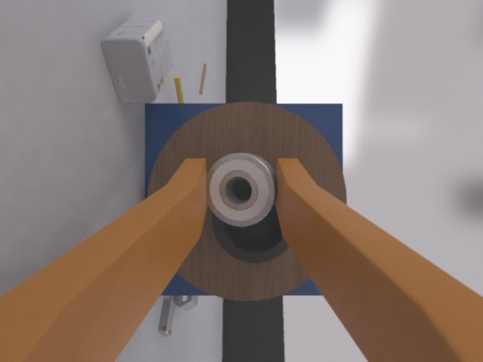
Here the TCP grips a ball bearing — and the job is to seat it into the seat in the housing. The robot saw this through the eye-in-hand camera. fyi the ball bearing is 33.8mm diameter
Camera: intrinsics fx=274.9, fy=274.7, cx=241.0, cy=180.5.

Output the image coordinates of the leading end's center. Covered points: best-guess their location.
x=244, y=187

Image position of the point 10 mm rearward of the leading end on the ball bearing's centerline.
x=238, y=190

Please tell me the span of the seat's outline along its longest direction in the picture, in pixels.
66 px

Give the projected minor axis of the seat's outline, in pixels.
65 px

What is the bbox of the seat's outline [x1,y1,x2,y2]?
[222, 188, 287, 252]

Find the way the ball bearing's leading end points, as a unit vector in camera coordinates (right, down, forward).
[0.28, -0.11, 0.95]

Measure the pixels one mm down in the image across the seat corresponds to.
1.9

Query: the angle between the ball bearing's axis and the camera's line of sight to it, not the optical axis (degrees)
17 degrees

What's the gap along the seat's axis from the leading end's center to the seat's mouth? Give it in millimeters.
Can't tell exactly when looking along the axis: probably 0 to 11 mm. A look from the side would help.

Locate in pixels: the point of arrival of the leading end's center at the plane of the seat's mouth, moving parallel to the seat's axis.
x=244, y=187

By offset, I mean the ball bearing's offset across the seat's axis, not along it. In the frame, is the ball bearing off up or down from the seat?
up

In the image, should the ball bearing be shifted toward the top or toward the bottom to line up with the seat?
Toward the bottom

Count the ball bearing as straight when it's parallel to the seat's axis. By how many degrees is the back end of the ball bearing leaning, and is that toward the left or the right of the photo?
16°, toward the left.

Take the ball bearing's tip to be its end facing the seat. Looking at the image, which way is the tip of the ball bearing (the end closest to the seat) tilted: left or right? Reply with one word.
right

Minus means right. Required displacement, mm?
-5.6 mm

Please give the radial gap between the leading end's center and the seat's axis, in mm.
18.3 mm
